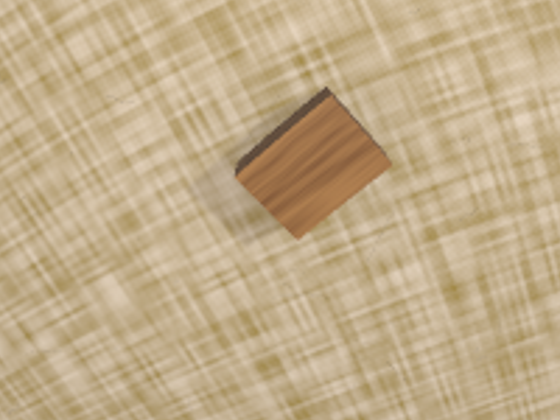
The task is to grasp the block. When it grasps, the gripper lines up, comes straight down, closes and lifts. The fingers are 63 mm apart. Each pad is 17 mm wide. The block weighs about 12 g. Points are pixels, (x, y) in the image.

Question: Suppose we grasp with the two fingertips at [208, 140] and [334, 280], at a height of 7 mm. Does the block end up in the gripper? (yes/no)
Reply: yes
